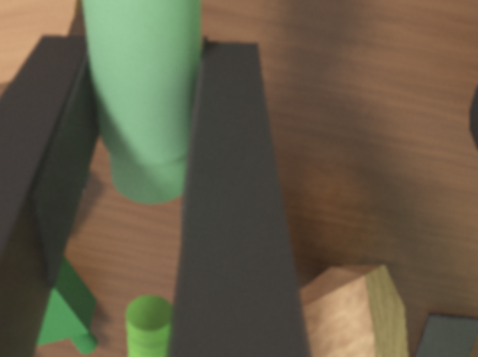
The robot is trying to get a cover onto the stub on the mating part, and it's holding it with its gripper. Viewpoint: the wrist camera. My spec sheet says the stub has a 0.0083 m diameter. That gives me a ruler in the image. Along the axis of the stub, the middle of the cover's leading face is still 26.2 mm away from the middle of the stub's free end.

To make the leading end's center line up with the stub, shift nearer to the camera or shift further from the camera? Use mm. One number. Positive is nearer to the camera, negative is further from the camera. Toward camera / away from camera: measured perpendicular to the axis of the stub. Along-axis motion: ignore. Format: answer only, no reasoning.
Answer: 5.3
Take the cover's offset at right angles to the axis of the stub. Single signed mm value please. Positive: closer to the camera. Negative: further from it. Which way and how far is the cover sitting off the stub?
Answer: -5.3
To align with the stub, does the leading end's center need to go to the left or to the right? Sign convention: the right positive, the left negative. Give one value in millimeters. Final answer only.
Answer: -1.2
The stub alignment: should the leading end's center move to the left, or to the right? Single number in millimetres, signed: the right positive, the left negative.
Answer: -1.2
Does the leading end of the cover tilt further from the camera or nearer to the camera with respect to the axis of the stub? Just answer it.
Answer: further
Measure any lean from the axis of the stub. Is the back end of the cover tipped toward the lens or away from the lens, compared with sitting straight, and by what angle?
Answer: Toward the lens, 9°
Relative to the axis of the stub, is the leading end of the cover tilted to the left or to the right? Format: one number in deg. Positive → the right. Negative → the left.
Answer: 1
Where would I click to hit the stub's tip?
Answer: [149, 312]
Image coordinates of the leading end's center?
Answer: [152, 174]
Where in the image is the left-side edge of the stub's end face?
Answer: [125, 313]
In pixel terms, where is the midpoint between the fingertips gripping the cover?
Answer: [151, 77]
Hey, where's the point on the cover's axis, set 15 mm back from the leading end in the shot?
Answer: [148, 102]
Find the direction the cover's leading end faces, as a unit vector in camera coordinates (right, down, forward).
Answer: [0.03, 0.73, 0.69]
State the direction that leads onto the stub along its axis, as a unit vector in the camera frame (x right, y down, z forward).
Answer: [0.01, 0.83, 0.56]
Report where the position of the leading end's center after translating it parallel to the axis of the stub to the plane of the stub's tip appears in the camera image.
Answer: [156, 289]
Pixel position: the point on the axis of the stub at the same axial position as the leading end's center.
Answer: [145, 195]
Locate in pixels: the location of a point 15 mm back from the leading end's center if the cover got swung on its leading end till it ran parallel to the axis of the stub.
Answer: [150, 92]
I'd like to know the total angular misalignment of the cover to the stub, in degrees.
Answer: 9
